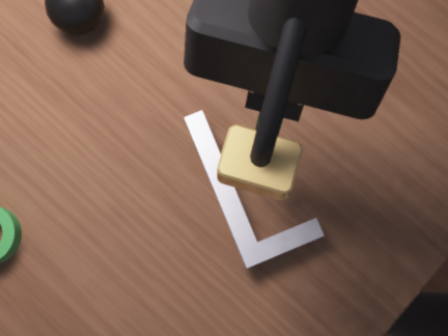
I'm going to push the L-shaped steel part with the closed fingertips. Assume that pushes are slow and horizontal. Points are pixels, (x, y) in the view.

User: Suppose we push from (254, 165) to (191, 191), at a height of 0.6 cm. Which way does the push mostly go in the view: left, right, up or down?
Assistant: left

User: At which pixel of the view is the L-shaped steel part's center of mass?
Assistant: (242, 203)

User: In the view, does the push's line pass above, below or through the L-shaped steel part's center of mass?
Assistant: Above it

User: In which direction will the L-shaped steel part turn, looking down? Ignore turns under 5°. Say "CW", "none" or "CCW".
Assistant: CCW
